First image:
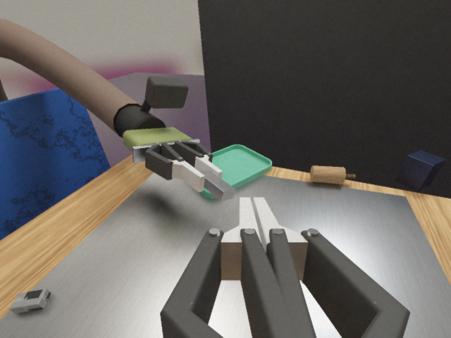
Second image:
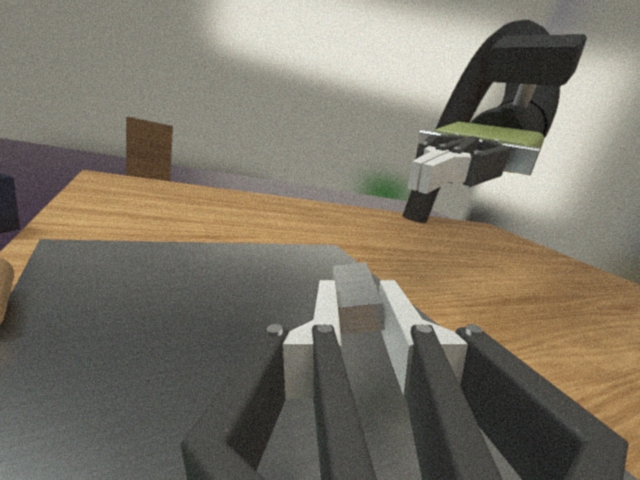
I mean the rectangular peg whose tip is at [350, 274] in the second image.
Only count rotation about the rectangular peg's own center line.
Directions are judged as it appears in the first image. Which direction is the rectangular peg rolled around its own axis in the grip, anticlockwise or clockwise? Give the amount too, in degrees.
Clockwise, 6.4 deg
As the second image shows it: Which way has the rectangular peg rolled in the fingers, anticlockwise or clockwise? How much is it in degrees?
Anticlockwise, 6.4 deg
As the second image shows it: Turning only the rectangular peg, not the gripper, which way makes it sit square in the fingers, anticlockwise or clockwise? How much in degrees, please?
Clockwise, 6.4 deg
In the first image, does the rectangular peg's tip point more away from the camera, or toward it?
Toward
